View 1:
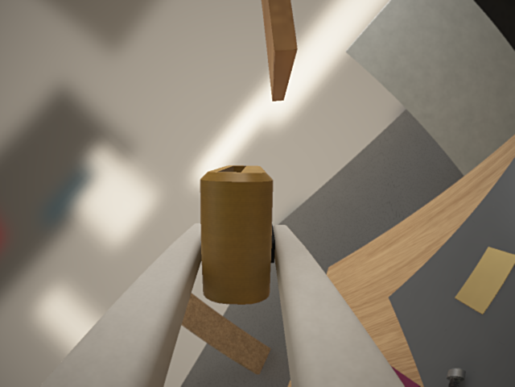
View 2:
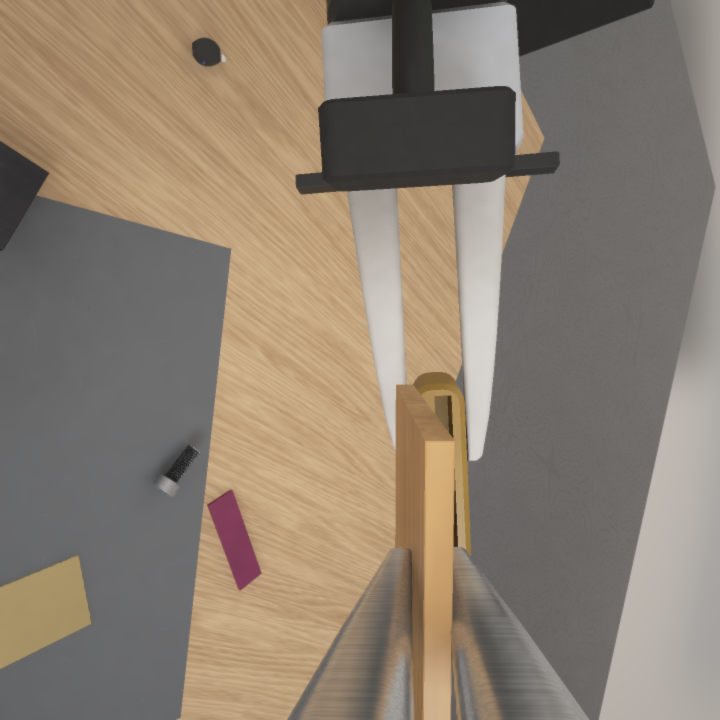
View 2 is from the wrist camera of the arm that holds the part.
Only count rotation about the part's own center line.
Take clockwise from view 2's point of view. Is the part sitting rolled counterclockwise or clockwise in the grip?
clockwise
